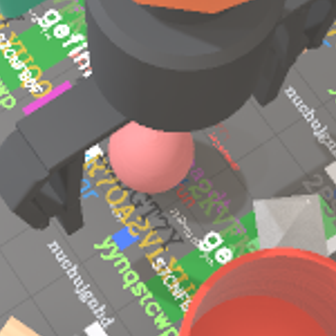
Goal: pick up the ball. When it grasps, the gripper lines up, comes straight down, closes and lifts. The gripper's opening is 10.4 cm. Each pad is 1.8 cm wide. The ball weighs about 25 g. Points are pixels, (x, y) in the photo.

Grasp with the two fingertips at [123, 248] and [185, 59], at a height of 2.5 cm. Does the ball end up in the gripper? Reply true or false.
true
